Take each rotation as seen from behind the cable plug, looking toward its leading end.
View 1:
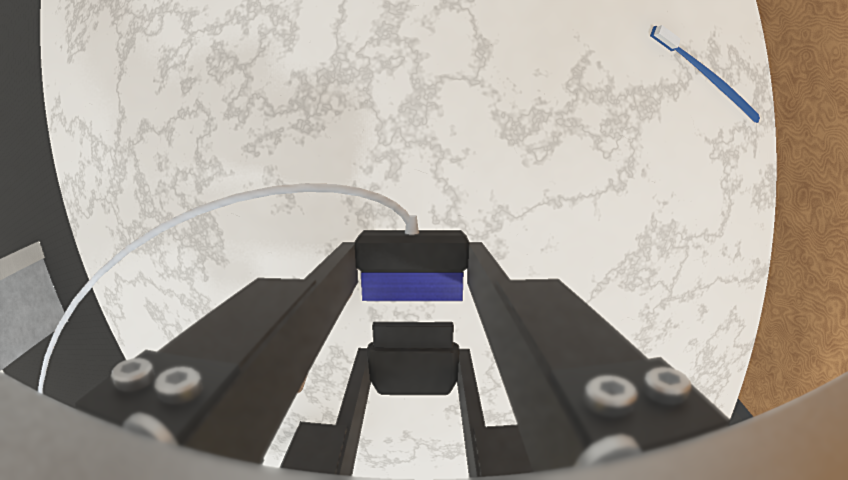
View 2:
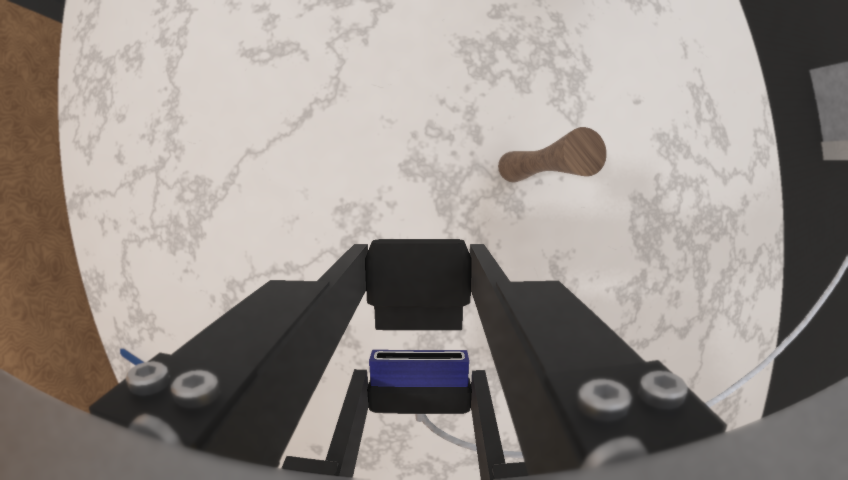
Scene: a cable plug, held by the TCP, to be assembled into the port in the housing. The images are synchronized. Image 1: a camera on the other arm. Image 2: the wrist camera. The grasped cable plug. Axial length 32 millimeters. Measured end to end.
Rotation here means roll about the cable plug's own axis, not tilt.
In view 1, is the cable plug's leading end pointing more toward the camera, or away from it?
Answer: Toward
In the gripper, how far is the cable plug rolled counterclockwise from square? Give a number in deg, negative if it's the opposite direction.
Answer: 0
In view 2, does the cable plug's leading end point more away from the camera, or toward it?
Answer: Away
